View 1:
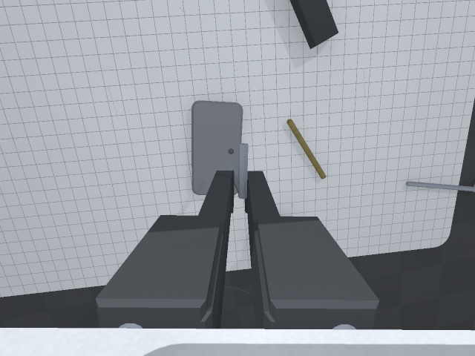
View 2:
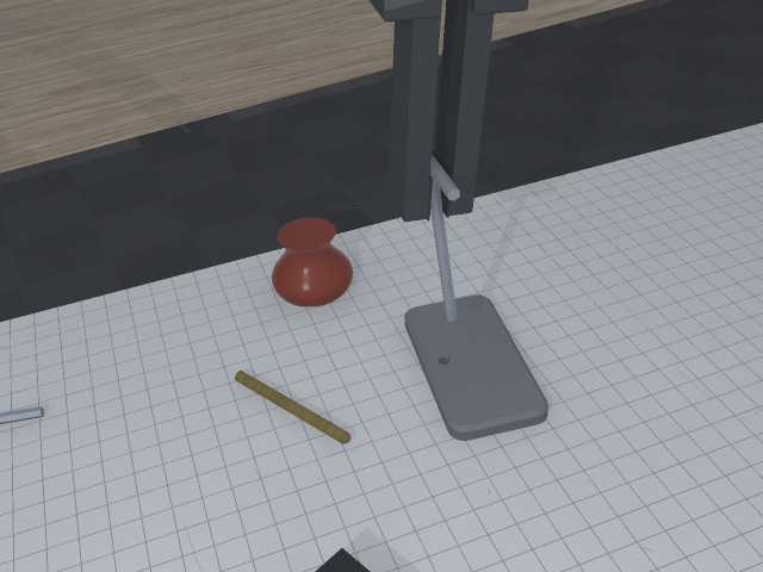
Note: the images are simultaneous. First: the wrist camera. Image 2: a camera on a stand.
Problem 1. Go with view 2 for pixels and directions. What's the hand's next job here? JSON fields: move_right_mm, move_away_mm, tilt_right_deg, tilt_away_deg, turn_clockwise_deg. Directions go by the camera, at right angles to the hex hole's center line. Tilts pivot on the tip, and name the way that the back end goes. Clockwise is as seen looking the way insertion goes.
{"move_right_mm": -3.8, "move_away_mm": -3.7, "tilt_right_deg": 5, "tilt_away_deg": -1, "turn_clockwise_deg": 2}
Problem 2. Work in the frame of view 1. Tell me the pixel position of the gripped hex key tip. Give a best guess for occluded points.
[226, 158]
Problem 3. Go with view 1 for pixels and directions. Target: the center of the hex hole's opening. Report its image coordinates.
[230, 151]
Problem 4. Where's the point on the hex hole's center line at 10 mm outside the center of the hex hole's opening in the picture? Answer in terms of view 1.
[231, 153]
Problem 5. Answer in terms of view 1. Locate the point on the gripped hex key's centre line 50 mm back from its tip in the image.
[235, 177]
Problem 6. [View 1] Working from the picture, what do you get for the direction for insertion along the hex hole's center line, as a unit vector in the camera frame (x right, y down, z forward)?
[-0.09, -0.29, 0.95]
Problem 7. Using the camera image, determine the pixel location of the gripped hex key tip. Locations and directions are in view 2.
[451, 318]
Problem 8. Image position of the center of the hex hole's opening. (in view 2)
[444, 360]
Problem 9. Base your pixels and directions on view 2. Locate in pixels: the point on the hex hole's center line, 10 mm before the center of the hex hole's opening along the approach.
[443, 344]
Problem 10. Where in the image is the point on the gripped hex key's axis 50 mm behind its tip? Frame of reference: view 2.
[438, 225]
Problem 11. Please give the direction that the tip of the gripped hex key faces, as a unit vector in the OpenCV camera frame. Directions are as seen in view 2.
[0.16, 0.79, 0.59]
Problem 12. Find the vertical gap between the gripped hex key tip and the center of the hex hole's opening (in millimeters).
21.7 mm
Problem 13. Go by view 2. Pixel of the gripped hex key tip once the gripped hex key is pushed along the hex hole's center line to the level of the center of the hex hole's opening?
[452, 354]
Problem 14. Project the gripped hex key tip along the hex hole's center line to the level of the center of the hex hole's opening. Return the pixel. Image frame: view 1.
[225, 154]
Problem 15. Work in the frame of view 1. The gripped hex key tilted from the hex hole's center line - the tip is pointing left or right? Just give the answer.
left
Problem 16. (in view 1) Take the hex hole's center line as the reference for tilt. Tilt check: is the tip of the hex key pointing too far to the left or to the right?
left
